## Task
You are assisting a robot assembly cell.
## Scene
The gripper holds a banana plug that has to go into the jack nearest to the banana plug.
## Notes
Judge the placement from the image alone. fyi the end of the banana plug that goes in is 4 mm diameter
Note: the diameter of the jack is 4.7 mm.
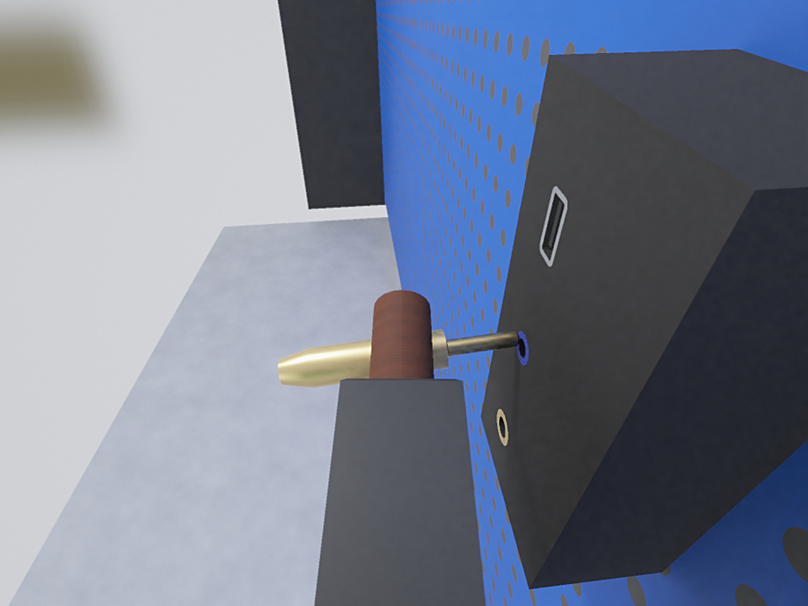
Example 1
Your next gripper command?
Swing the banana plug's back end 3.4° up in the image and 2.1° towards the camera, pivoting on its leading end. Move the banana plug 0.3 cm down in the image and 0.2 cm towards the camera. Then push it straight in.

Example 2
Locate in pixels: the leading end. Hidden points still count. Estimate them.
(517, 337)

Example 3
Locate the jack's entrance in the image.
(522, 348)

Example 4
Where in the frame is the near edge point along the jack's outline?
(525, 348)

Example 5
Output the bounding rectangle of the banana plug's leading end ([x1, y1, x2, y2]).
[515, 332, 519, 343]

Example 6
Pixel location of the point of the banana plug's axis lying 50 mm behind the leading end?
(311, 367)

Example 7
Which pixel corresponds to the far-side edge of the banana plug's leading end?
(516, 338)

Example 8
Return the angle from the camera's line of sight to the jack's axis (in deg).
71.1°

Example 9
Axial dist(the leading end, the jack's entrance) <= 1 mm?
Yes

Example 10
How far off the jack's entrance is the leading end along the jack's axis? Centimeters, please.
0.0 cm

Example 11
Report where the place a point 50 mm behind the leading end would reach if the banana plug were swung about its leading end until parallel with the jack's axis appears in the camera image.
(309, 355)

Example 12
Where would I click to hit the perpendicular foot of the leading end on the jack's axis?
(521, 348)

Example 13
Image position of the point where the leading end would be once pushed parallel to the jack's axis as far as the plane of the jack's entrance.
(518, 337)
